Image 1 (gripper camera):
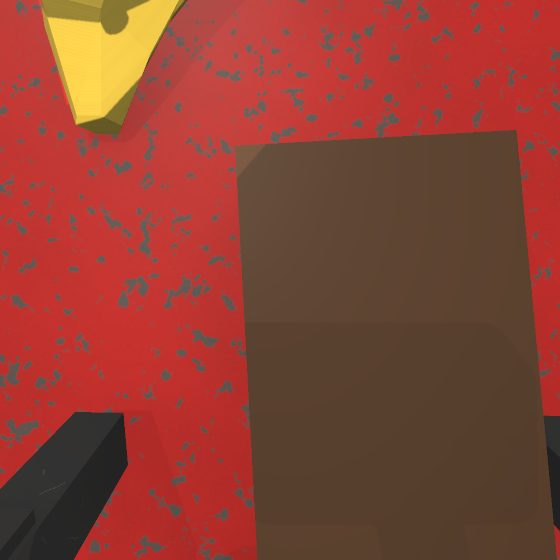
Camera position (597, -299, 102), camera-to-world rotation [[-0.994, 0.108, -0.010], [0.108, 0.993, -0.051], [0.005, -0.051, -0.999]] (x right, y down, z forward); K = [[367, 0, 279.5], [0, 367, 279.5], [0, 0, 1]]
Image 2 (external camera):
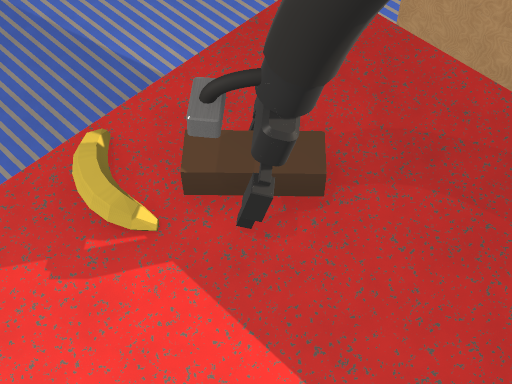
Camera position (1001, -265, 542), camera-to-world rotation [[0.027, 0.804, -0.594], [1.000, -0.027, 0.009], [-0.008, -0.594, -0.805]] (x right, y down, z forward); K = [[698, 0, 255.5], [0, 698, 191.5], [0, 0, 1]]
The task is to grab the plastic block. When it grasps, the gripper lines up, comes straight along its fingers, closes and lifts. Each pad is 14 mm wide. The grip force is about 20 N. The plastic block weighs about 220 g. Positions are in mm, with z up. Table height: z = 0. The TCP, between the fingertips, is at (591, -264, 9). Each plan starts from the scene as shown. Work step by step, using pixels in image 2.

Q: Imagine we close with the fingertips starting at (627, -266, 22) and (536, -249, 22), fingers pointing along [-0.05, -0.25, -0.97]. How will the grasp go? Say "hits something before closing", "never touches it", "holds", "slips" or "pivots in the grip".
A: Open fingertips: (248, 200) and (263, 125)
Their height above the table: 22 mm
Way in: clear.
The fingers overlap it by 16 mm from their tips.
Width at the pads: 54 mm
Once gripped, the pads press on it about 5° from head-on.
Weight: about 220 g
Center of mass: (254, 163)
The pads can hold that.
Answer: holds

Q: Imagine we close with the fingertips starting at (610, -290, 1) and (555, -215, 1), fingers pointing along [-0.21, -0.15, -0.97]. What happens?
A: Open fingertips: (223, 200) and (297, 153)
Their height above the table: 1 mm
Way in: a finger hits the plastic block at (310, 139).
Answer: A finger hits the plastic block on the way in.

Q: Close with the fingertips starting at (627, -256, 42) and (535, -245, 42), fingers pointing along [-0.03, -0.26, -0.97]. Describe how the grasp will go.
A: Open fingertips: (259, 187) and (267, 110)
Their height above the table: 42 mm
Way in: clear.
Between the pads: nothing. They close 5 mm short of it.
Answer: The fingers miss it, and close on air.

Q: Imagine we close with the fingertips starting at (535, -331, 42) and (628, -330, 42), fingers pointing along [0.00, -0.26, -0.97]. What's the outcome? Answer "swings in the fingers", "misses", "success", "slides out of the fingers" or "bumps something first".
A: Open fingertips: (178, 113) and (176, 190)
Their height above the table: 42 mm
Way in: clear.
Between the pads: nothing. They close 5 mm short of it.
Answer: misses
